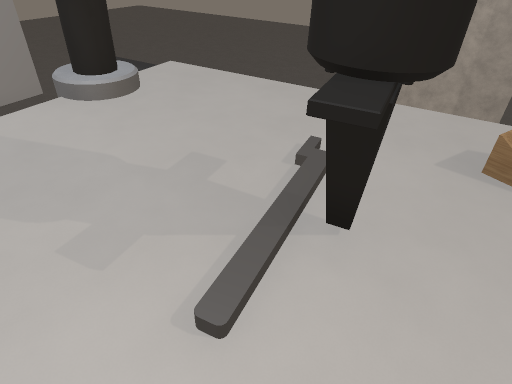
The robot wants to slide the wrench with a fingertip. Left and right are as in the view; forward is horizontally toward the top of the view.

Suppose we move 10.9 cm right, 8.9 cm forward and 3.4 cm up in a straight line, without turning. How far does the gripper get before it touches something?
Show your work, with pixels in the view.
Path of the gripper's tip: [339, 221] to [467, 114]
Height above the table: 0.5 cm to 3.9 cm
Nothing is in the way.
Answer: All the way
